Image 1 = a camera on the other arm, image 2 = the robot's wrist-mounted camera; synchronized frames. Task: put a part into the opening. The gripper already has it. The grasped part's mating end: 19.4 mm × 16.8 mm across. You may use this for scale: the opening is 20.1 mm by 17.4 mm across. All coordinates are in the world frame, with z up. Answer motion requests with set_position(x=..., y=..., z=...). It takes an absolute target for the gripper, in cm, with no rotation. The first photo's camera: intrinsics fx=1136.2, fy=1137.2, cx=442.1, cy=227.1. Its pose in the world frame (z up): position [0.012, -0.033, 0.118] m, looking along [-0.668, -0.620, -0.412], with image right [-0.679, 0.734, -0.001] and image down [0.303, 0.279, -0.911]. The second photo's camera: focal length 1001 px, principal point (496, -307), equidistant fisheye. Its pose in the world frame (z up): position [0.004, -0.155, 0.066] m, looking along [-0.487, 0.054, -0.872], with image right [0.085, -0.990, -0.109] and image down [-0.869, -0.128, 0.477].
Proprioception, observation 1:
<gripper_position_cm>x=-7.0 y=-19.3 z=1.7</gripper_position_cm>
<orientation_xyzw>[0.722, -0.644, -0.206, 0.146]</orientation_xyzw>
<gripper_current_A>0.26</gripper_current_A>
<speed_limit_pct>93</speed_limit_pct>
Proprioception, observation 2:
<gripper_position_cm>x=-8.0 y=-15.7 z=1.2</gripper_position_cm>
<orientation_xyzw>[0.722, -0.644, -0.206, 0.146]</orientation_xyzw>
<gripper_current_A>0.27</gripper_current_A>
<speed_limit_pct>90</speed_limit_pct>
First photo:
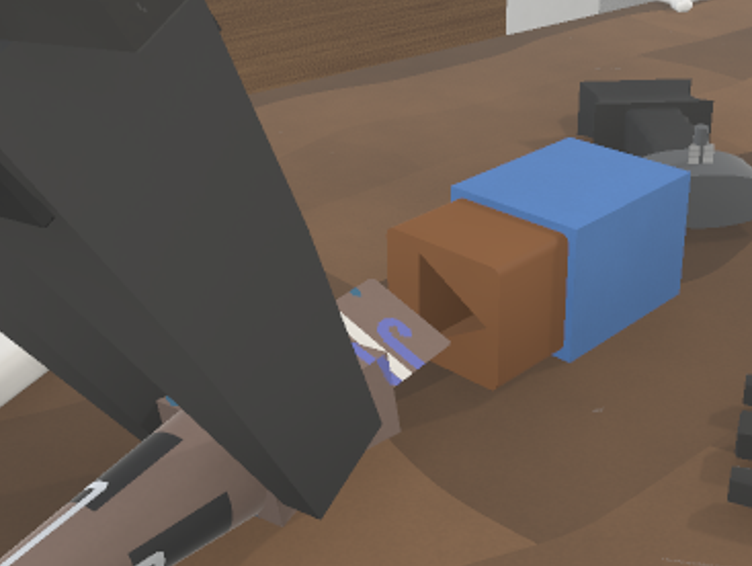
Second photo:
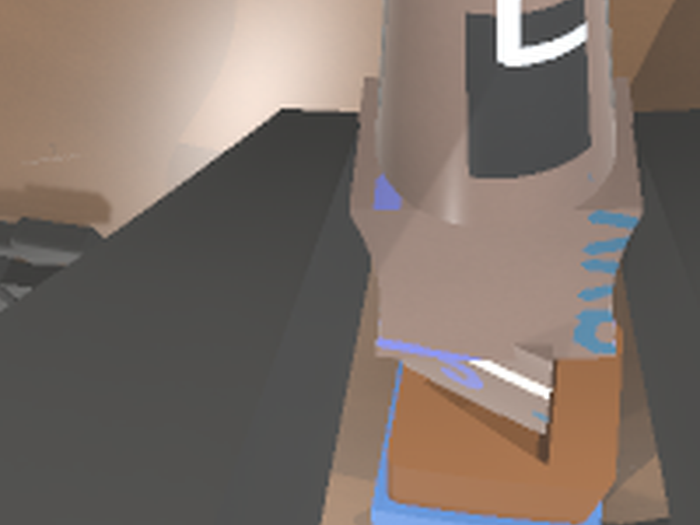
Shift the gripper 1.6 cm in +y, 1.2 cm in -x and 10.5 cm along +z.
set_position(x=-9.2, y=-14.1, z=11.7)
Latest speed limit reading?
90%
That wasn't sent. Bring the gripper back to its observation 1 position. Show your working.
Now at x=-8.0 y=-15.7 z=1.2
Move by x=1.0 y=-3.6 z=0.5
x: -8.0 + 1.0 = -7.0
y: -15.7 - 3.6 = -19.3
z: 1.2 + 0.5 = 1.7
=> set_position(x=-7.0, y=-19.3, z=1.7)
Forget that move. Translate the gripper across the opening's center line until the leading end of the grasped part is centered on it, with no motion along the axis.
set_position(x=-8.0, y=-16.0, z=1.0)
